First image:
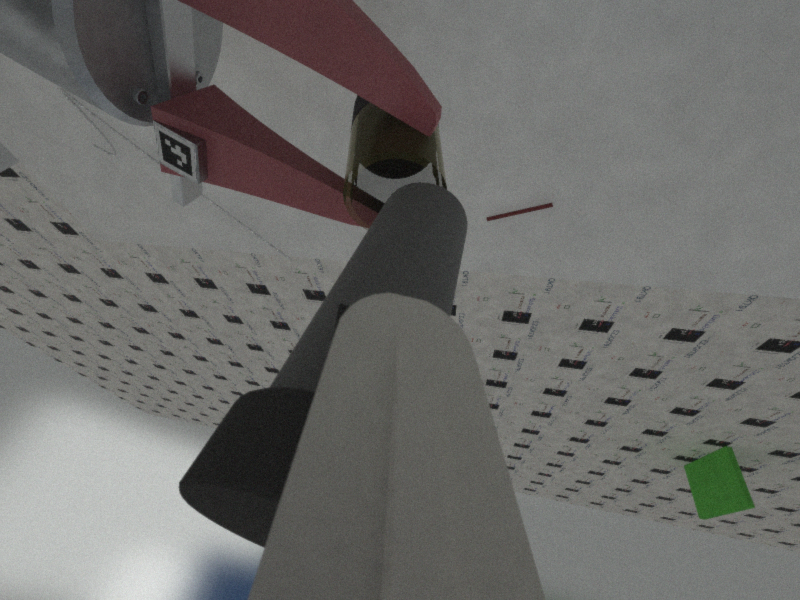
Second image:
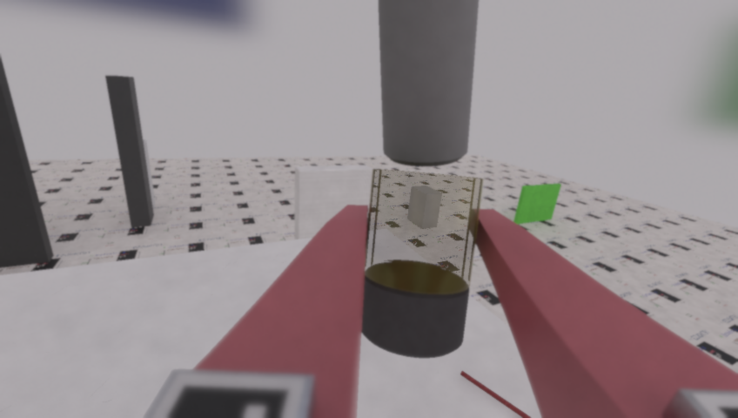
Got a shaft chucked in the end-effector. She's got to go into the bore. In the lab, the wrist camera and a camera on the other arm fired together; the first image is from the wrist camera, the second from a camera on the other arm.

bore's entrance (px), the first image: (395, 199)
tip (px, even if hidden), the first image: (424, 222)
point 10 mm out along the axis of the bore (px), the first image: (395, 221)
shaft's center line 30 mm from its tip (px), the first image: (403, 276)
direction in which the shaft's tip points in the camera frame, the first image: [0.25, -0.65, 0.72]
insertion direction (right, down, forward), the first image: [0.00, -0.84, 0.55]
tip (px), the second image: (424, 155)
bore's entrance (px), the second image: (426, 173)
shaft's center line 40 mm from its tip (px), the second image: (427, 21)
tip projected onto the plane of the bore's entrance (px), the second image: (422, 173)
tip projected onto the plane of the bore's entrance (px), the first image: (423, 209)

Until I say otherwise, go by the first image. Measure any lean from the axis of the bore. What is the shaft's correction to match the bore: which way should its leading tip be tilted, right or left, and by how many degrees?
Left, 13.6 degrees

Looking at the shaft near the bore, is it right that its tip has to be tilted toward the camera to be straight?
Yes

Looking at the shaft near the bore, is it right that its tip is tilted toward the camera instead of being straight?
No

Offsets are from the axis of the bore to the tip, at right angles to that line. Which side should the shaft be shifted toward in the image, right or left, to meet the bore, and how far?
Left, 9.2 mm

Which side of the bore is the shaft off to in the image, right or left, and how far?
Right, 9.2 mm

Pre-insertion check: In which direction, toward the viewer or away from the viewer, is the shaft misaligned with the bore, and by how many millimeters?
Away from the viewer, 4.8 mm

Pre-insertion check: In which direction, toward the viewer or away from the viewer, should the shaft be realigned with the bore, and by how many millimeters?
Toward the viewer, 4.8 mm

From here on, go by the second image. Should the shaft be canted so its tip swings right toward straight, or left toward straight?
Left
